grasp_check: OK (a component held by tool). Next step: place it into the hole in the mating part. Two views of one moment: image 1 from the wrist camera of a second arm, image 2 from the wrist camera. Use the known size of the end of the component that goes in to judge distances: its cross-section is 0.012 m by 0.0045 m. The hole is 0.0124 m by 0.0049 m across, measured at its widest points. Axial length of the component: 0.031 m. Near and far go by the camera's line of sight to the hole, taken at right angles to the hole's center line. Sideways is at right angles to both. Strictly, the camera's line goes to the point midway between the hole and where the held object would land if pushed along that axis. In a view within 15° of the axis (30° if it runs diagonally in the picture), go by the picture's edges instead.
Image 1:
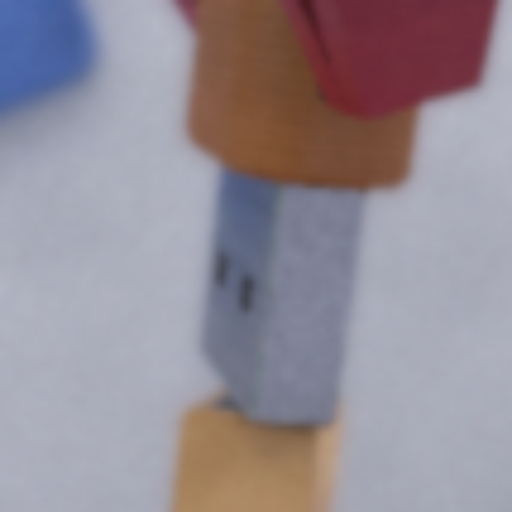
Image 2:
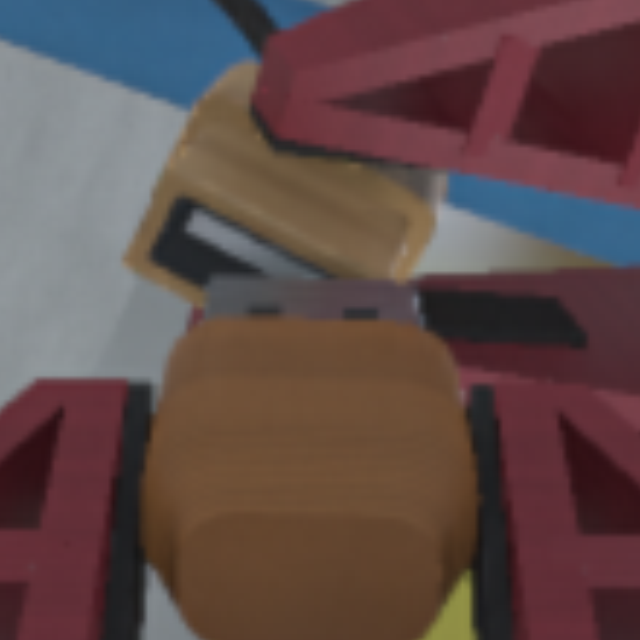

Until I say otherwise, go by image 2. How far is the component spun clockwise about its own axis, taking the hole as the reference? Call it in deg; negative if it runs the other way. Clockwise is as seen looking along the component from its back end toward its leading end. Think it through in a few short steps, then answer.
Across its leading end, its midline runs from [208, 309] to [414, 315]
Matched to the hole, that would run from [218, 269] to [402, 355]
So it's rolled about 25° counterclockwise
Answer: -25
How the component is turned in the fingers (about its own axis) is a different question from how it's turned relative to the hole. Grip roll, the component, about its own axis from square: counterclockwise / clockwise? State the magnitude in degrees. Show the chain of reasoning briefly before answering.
Across its leading end, its midline runs from [208, 309] to [414, 315]
Square in the fingers, that would run from [208, 311] to [414, 313]
So it's rolled about 1° clockwise
Answer: clockwise, 1°
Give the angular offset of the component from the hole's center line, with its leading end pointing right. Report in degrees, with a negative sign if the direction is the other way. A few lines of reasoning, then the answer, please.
Leading end at [311, 312]
30 mm back along its center line: [308, 574]
If it were straight, that would be at [201, 547]
The difference has a component of 107.5 px right
At about 23.46 px/mm, that's 107.5 / 23.46 = 4.6 mm
Its back end leans asin(4.6 / 30) = 9° that way, so its leading end points left
Answer: -9
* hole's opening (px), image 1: [270, 399]
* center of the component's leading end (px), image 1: [262, 389]
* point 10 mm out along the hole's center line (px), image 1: [290, 219]
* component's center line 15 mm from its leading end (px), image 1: [298, 104]
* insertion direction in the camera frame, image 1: [-0.11, 0.97, 0.21]
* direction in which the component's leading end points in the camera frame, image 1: [-0.11, 0.92, 0.36]
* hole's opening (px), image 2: [253, 275]
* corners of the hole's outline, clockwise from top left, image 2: [178, 190], [365, 290], [327, 358], [144, 259]
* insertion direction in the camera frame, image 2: [0.17, -0.35, 0.92]
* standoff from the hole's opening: 1.0 mm
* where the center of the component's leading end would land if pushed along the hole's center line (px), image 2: [314, 306]
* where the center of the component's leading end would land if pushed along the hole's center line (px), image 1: [259, 408]
